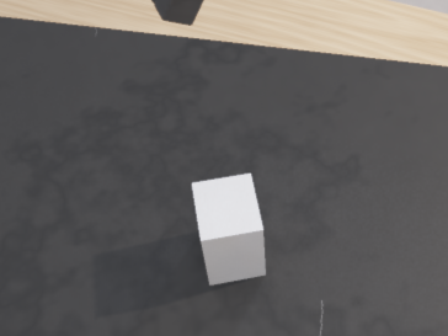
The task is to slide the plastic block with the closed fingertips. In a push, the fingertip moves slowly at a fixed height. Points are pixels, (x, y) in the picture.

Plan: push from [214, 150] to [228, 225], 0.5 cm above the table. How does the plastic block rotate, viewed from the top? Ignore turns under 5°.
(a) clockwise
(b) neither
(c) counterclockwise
b
